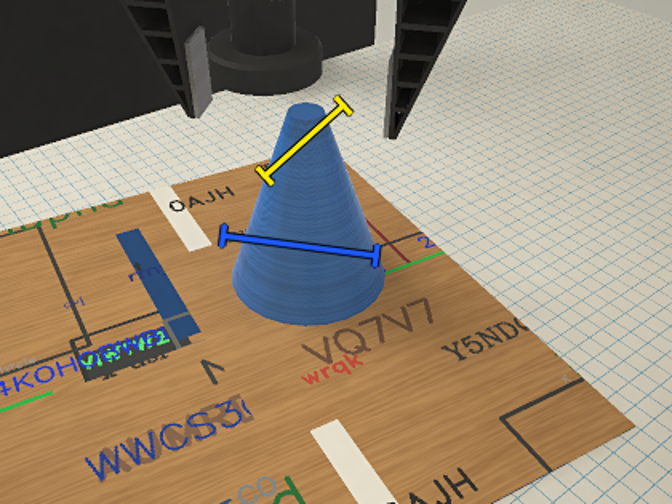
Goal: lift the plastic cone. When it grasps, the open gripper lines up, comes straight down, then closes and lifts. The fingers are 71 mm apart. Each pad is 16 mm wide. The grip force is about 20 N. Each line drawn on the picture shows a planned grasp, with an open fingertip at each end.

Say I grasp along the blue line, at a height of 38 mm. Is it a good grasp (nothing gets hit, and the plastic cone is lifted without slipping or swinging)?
No
